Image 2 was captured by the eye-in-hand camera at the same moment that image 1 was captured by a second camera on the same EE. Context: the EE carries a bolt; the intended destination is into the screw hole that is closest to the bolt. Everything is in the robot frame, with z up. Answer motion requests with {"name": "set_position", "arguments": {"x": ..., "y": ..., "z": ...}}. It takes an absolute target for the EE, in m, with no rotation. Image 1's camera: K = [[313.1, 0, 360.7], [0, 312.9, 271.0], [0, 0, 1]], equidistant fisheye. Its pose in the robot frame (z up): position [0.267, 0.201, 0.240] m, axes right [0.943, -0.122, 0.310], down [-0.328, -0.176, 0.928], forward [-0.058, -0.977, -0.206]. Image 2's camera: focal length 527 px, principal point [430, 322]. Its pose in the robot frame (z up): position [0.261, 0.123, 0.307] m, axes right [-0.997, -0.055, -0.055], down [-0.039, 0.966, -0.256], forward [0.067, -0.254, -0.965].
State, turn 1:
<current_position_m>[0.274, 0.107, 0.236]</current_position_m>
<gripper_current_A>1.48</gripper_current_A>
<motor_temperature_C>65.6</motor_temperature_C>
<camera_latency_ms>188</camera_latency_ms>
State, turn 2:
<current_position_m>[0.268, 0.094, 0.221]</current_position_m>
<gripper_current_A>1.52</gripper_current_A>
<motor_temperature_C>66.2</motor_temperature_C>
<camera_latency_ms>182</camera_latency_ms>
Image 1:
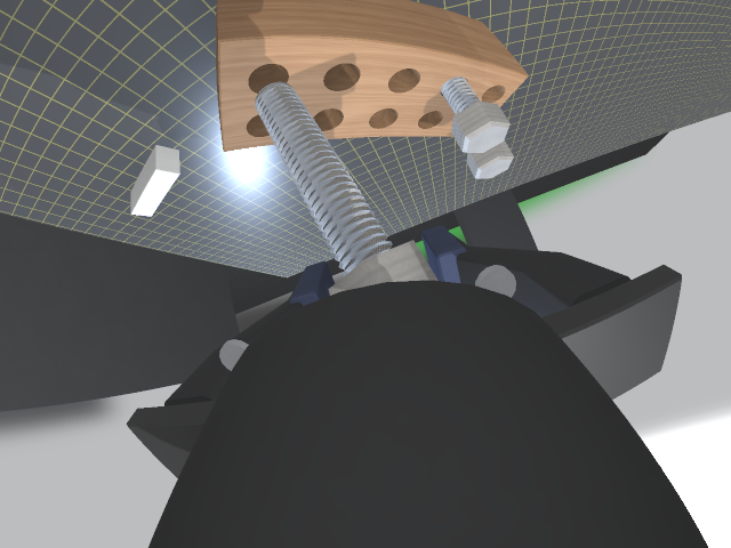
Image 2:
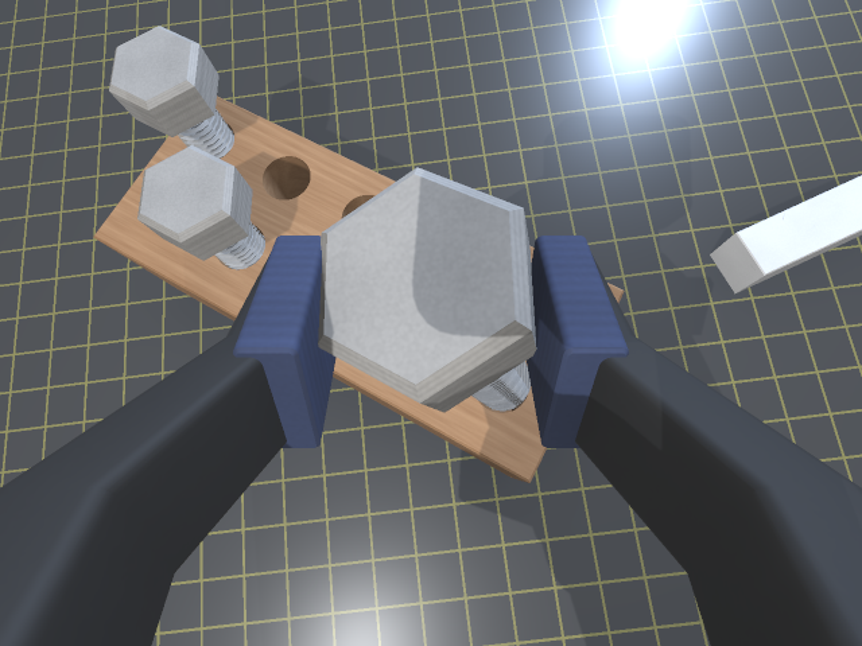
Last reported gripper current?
1.52 A

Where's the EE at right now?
[0.268, 0.094, 0.221]

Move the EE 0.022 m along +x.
{"name": "set_position", "arguments": {"x": 0.290, "y": 0.094, "z": 0.221}}

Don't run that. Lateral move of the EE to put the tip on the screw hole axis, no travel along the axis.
{"name": "set_position", "arguments": {"x": 0.267, "y": 0.092, "z": 0.221}}
